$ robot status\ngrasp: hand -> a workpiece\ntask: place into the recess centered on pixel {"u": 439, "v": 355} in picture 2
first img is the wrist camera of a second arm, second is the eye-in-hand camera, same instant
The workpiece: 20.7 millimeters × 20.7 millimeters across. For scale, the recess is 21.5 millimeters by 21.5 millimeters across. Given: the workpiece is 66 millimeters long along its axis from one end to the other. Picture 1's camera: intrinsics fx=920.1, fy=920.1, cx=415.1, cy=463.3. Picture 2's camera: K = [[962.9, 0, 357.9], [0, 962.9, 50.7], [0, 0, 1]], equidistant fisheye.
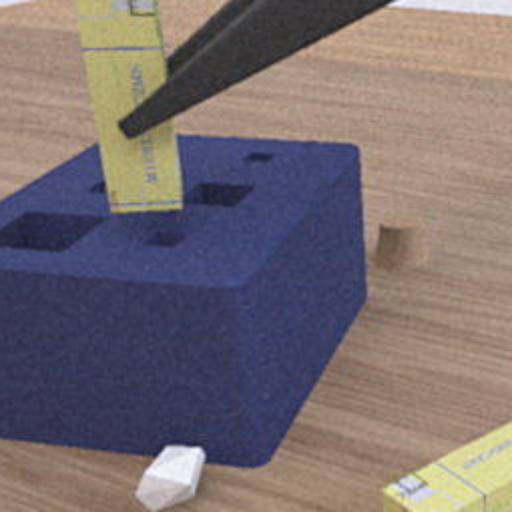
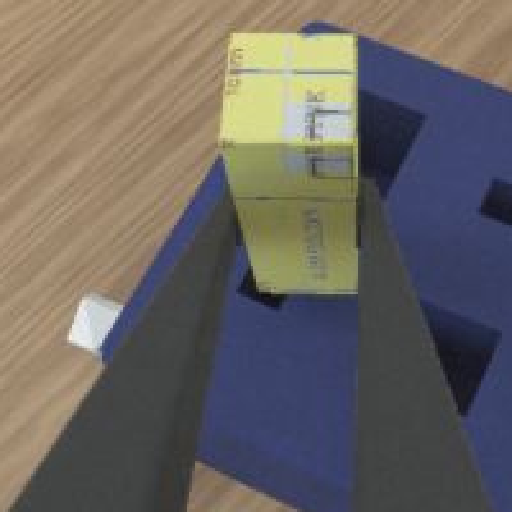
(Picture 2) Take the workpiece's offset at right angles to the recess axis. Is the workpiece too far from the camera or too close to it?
Too far from the camera, by 19 mm.
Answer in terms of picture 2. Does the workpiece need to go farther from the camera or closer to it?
Closer to the camera, by 19 mm.
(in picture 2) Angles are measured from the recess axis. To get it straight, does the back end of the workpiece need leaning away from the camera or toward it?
Away from the camera
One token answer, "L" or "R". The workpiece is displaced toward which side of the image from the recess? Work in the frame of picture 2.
L
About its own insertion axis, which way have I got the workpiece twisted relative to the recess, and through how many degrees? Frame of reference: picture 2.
Counterclockwise, through 23.7 degrees.
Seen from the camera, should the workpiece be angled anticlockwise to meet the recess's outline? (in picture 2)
No
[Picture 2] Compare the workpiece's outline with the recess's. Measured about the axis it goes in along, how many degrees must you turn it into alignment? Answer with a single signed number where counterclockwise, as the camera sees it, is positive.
-23.7 degrees
